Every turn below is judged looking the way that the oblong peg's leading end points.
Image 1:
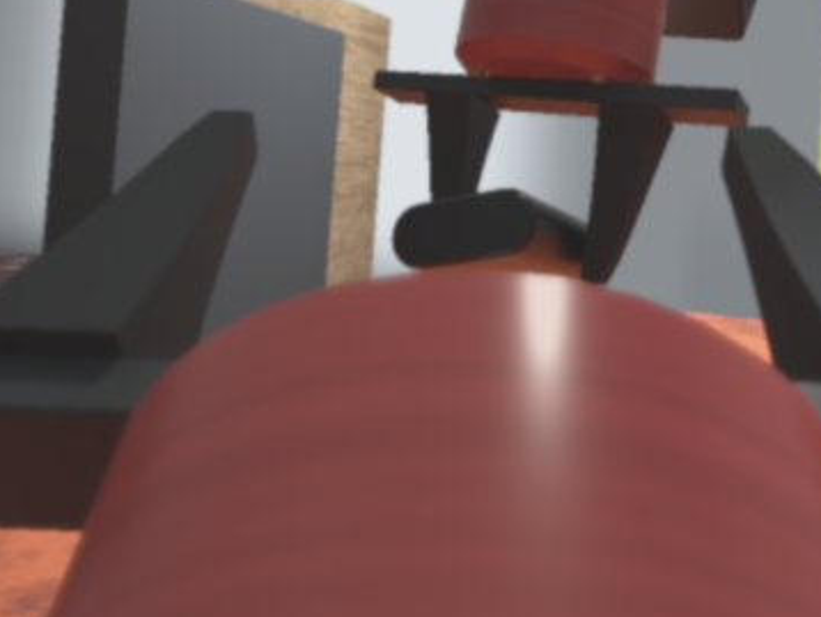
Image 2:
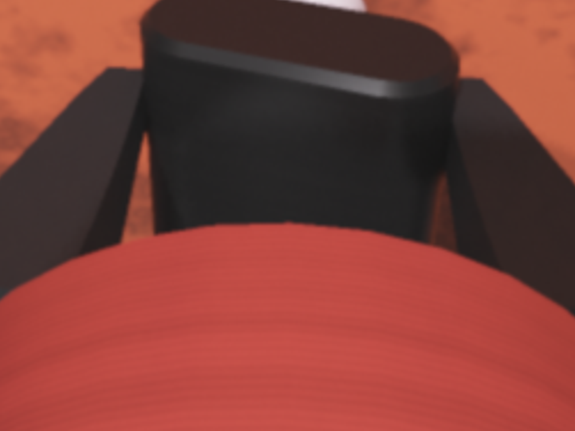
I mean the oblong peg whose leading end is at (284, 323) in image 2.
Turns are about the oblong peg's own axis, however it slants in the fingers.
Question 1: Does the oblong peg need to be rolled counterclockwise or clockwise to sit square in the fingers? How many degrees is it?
counterclockwise, 16°
